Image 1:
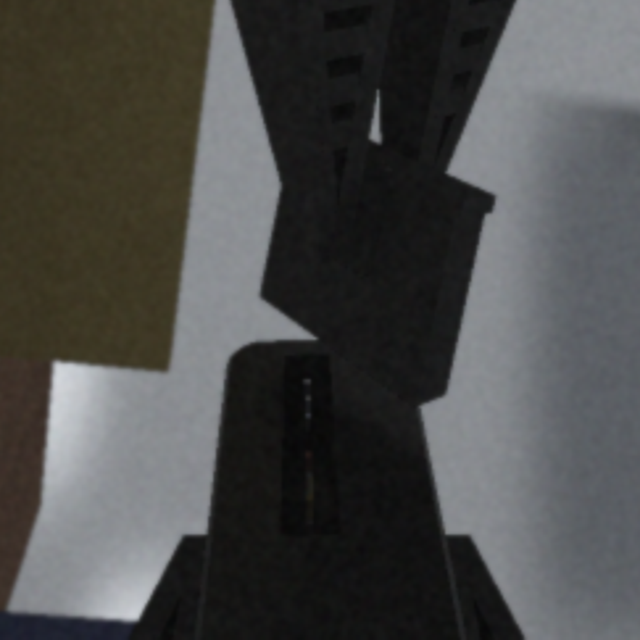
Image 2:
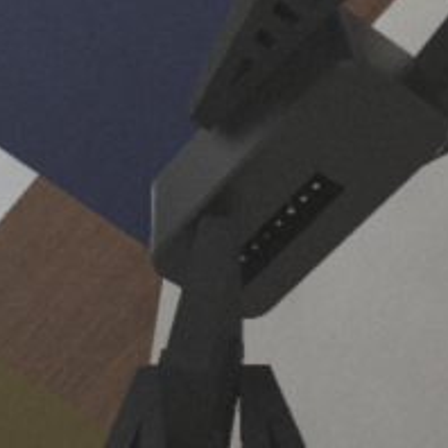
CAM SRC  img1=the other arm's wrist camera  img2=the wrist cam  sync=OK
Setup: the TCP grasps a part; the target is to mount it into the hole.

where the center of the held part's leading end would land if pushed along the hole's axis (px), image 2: (221, 254)
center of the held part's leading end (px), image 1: (345, 344)
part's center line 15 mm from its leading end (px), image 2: (203, 382)
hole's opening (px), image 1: (308, 432)
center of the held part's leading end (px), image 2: (224, 286)
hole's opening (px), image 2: (274, 236)
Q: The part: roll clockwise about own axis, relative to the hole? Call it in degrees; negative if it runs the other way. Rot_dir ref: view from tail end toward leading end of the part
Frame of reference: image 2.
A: -40.7
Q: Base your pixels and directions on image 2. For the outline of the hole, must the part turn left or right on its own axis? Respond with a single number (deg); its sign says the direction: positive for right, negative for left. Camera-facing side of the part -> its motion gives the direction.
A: 40.7
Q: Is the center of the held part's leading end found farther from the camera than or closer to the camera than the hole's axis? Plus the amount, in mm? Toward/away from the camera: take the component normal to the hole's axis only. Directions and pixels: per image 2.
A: 2 mm farther
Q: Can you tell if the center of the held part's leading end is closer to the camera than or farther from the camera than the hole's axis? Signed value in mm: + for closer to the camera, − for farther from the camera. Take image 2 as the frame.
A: -2
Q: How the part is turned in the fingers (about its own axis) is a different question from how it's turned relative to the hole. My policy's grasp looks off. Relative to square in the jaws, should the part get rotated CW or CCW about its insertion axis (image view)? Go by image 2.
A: CW
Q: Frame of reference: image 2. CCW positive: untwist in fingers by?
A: -2.5°
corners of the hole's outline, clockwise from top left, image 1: (283, 355), (330, 353), (341, 534), (280, 536)
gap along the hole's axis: 6 mm
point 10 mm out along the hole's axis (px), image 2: (283, 292)
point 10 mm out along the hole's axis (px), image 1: (308, 355)
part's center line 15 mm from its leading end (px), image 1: (369, 225)
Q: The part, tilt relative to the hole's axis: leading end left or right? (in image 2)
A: right
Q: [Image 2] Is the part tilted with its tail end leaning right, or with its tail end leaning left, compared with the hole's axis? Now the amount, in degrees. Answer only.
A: 14.3° left
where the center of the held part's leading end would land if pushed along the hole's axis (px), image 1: (345, 386)
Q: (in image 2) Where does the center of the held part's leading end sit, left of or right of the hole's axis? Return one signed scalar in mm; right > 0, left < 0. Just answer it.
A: -9
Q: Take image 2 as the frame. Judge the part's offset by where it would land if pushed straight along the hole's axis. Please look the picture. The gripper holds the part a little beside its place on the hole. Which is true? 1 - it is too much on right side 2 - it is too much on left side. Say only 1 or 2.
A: 2
